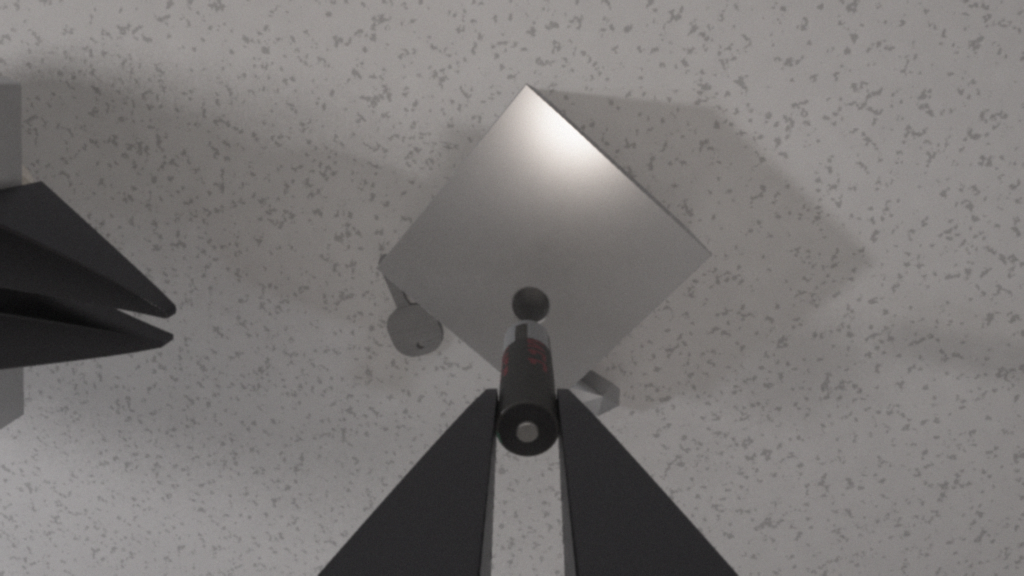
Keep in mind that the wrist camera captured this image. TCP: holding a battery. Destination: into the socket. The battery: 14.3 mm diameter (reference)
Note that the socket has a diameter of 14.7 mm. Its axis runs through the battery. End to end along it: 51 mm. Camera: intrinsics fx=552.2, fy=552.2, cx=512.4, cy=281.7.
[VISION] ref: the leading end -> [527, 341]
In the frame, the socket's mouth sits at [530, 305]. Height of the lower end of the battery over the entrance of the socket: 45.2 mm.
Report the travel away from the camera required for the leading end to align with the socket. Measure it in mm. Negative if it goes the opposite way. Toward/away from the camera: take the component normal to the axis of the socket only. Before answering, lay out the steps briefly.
Leading end at [527, 341], socket at [530, 305]
Gap along the axis ≈ 45.2 mm
Pushed straight in, it lands at [538, 295]
Its miss has a component of 12.1 px nearer to the camera
Scale that way ≈ 2.42 px/mm
Offset = 12.1 / 2.42 = 5.0 mm
=> 5.0
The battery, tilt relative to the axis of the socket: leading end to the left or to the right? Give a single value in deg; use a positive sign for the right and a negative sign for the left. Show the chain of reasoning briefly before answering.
Leading end at [527, 341]
50 mm back along its center line: [527, 430]
If it were straight, that would be at [506, 428]
The difference has a component of 21.1 px to the right
At about 4.47 px/mm, that's 21.1 / 4.47 = 4.7 mm
Its back end leans asin(4.7 / 50) = 5° that way, so its leading end points to the left
=> -5
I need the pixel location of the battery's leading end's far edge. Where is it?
[521, 361]
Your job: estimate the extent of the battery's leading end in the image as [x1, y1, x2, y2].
[504, 319, 550, 362]
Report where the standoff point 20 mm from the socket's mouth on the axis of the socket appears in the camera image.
[525, 324]
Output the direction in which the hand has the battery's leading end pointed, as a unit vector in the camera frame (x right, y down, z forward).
[0.02, -0.30, 0.95]
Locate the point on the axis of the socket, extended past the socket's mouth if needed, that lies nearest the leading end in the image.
[517, 353]
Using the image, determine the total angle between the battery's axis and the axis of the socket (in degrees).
5°
